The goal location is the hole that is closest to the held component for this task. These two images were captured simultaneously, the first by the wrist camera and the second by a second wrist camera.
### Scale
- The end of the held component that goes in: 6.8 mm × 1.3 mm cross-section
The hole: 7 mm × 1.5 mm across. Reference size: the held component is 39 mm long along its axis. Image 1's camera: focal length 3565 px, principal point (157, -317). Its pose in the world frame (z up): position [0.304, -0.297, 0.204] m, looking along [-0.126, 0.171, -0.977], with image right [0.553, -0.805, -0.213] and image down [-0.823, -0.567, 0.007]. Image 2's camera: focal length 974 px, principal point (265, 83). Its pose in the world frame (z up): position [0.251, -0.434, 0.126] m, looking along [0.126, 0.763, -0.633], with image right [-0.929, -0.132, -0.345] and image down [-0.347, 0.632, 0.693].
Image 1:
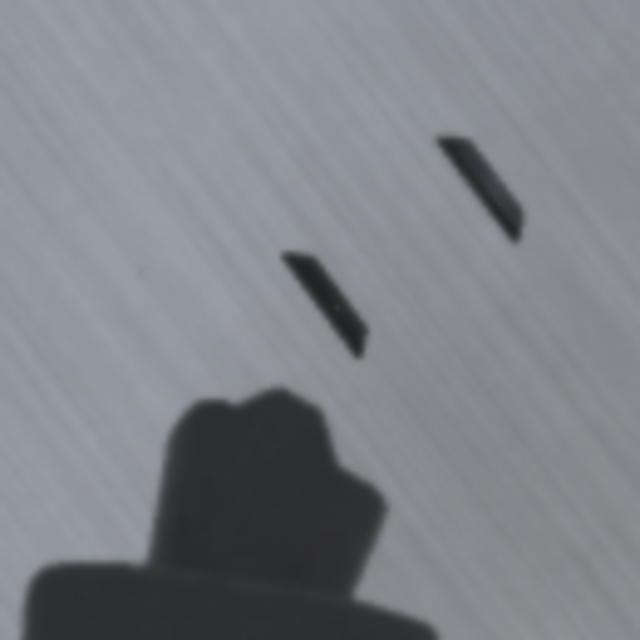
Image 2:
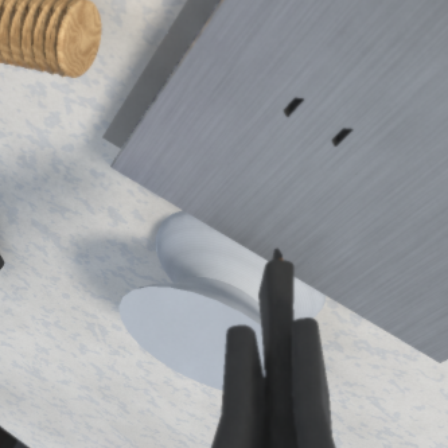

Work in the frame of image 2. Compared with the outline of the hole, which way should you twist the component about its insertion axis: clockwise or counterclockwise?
Twist it clockwise.
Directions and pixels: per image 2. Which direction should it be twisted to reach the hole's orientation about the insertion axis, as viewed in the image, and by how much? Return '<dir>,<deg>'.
clockwise,19
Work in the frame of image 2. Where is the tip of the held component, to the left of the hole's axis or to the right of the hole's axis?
left
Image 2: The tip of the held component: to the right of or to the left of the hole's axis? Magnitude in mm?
2.8 mm left
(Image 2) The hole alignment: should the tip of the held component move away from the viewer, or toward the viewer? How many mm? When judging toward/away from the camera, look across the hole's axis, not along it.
2.4 mm away
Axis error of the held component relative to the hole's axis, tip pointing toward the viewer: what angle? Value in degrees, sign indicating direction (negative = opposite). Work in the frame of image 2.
-14
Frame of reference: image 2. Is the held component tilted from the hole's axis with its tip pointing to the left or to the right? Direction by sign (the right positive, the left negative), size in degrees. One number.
-19
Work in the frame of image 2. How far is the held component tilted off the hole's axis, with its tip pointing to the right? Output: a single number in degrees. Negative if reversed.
-19
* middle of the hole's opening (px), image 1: (329, 299)
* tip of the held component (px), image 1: (299, 401)
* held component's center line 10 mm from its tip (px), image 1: (260, 535)
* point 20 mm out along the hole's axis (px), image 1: (262, 371)
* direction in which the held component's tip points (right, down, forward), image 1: [0.20, -0.40, 0.89]
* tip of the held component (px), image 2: (274, 253)
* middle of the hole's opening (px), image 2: (340, 136)
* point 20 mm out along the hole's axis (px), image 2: (307, 219)
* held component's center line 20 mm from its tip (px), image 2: (278, 354)
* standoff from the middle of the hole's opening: 30.2 mm
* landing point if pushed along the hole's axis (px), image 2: (330, 123)
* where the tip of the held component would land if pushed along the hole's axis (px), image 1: (395, 288)
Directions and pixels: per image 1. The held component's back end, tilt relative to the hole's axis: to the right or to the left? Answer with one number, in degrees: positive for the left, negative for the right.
0
